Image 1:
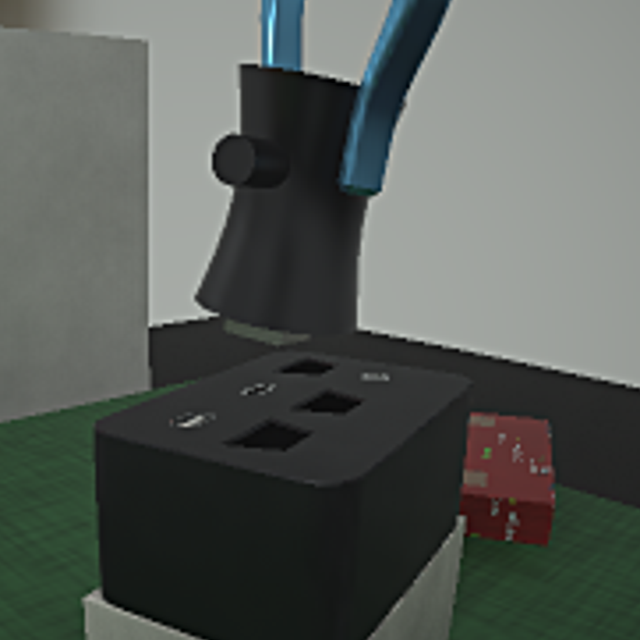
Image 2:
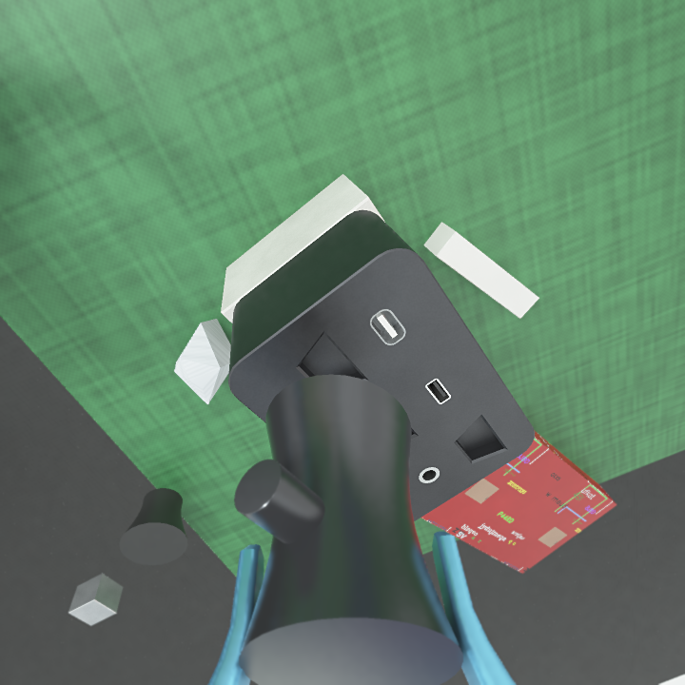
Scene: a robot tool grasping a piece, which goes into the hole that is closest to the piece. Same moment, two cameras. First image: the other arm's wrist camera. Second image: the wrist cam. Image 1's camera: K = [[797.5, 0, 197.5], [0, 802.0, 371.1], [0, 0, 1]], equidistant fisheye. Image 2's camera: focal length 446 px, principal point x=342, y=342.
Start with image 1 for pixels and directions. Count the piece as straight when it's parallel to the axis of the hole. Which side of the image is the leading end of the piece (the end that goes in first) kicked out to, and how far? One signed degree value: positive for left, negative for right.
11°
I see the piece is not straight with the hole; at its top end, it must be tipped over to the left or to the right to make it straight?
It must be tipped to the left.
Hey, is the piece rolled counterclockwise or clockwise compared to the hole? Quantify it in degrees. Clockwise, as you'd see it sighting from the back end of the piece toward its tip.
3 deg clockwise
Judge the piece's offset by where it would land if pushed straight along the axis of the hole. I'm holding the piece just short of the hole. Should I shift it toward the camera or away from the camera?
I should shift it away from the camera.
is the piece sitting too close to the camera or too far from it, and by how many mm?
too close to the camera, 1.8 mm
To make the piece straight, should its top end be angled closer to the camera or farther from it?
It should be angled farther from the camera.
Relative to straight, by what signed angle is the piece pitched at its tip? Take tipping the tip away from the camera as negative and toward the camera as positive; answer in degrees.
-3°
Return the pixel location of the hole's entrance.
x=273, y=435
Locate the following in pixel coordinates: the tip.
x=272, y=334
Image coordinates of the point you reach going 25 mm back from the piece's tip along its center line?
x=291, y=245
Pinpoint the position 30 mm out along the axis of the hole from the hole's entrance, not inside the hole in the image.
x=275, y=332
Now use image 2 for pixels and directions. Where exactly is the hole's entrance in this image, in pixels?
x=329, y=369
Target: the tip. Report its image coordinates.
x=339, y=415
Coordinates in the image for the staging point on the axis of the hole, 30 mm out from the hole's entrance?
x=343, y=419
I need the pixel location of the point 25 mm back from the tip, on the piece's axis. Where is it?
x=343, y=481
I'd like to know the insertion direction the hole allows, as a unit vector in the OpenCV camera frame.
[-0.18, -0.49, 0.86]
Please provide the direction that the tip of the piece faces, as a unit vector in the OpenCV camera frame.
[-0.05, -0.61, 0.79]
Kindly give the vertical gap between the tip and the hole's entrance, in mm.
29.7
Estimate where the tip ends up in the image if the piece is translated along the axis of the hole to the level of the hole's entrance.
x=325, y=366
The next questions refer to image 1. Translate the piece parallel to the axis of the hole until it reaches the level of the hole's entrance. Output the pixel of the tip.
x=269, y=437
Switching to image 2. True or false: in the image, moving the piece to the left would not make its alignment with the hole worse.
False
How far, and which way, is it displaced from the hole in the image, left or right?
0.9 mm left
